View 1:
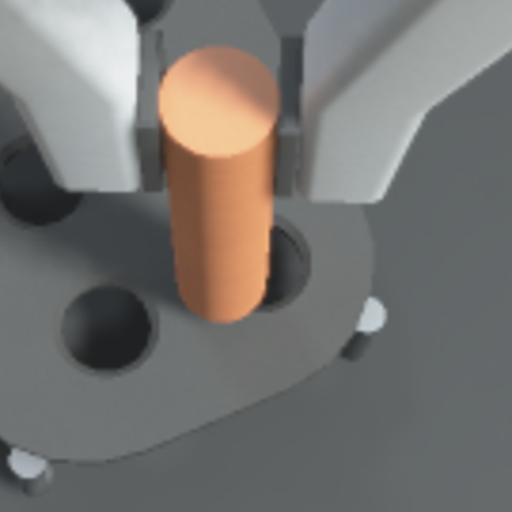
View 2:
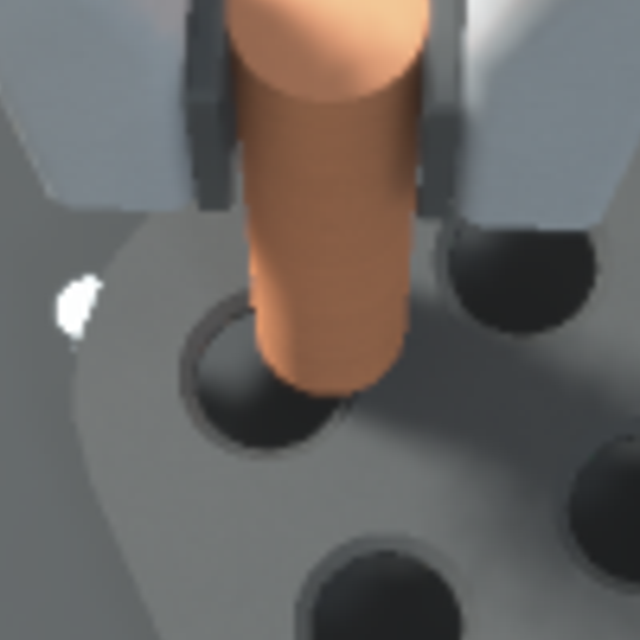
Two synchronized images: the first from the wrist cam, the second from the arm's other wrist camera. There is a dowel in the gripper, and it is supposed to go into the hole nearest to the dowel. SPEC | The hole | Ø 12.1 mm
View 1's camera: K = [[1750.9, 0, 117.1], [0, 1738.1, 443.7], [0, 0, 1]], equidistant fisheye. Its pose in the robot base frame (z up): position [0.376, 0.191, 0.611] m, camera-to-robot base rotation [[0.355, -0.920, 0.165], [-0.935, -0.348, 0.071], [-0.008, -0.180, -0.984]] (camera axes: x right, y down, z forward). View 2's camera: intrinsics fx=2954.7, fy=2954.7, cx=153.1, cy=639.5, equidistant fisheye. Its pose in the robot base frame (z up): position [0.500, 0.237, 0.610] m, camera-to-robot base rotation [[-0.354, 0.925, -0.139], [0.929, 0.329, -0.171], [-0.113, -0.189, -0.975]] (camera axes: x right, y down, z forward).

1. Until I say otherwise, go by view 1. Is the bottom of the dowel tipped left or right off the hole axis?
right
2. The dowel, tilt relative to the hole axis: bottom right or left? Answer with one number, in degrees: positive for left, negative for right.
-3
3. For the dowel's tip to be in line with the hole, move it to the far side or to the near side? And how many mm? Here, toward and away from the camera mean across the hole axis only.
4.3 mm to the far side
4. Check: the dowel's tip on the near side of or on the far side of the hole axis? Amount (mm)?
4.3 mm to the near side
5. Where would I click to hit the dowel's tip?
[221, 279]
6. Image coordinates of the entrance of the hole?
[258, 261]
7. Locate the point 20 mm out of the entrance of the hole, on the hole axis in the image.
[269, 216]
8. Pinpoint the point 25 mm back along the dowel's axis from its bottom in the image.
[220, 221]
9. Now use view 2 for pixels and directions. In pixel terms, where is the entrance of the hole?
[268, 373]
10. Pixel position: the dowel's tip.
[330, 323]
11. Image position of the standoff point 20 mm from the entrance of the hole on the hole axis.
[248, 297]
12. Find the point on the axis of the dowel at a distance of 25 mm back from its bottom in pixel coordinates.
[329, 221]
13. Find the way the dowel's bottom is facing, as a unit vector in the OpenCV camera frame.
[0.06, 0.18, 0.98]
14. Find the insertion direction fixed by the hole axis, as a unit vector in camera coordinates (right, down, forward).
[0.11, 0.19, 0.98]
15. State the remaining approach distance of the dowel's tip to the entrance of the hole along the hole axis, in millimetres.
2.4 mm
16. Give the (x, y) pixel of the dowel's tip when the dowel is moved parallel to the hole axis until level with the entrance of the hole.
[332, 332]
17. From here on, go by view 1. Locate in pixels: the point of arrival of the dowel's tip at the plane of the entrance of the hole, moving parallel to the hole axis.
[220, 284]
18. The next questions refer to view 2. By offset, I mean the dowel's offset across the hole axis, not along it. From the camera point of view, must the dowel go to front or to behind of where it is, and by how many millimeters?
To front, 2.1 mm
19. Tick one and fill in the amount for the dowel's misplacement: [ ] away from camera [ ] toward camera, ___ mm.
Away from camera, 2.1 mm
